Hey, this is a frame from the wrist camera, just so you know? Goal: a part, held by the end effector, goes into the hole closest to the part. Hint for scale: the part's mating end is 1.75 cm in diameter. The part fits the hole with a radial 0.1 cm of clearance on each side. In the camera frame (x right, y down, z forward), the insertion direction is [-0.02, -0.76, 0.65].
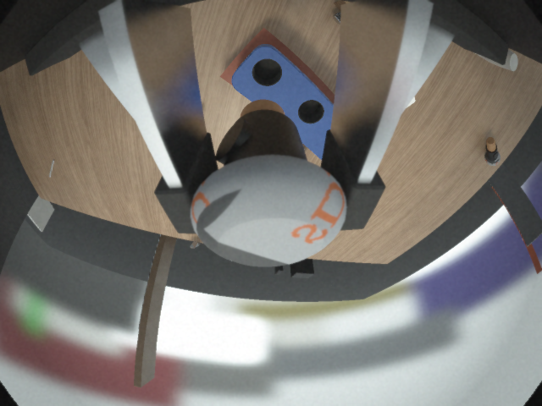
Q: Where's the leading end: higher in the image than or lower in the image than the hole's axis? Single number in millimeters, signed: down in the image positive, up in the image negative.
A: +3.1
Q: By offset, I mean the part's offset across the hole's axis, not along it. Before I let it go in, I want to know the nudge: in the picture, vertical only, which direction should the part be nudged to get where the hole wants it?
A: Up
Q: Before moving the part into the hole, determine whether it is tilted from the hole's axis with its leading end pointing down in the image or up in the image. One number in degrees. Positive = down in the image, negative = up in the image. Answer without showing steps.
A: -2
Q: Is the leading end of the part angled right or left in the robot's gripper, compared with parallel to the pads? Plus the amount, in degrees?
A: Left, 2°
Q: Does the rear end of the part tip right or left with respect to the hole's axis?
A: Right
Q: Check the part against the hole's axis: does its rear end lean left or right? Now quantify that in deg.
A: Right, 2°
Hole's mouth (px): (267, 72)
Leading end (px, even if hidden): (262, 116)
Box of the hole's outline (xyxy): [252, 59, 281, 85]
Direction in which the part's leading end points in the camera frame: [-0.06, -0.78, 0.63]
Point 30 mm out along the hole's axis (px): (267, 83)
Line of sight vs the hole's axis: 12°
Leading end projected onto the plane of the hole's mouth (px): (264, 76)
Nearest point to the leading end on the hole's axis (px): (267, 109)
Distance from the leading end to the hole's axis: 3.8 mm
